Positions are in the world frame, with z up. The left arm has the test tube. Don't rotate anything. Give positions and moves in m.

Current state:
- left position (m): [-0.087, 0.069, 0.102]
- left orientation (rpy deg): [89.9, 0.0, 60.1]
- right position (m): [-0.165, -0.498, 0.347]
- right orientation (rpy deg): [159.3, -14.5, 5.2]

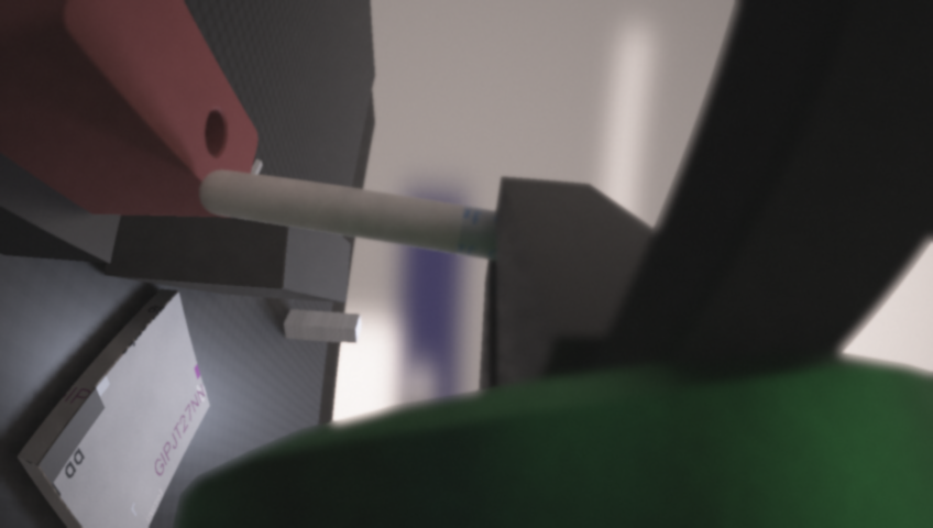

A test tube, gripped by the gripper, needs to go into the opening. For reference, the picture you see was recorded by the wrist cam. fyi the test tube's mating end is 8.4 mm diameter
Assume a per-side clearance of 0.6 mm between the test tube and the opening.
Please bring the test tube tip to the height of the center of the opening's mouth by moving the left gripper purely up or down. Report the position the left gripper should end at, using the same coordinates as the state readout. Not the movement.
[-0.087, 0.069, 0.101]

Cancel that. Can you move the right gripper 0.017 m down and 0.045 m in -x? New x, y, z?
[-0.210, -0.498, 0.330]

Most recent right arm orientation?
[159.3, -14.5, 5.2]
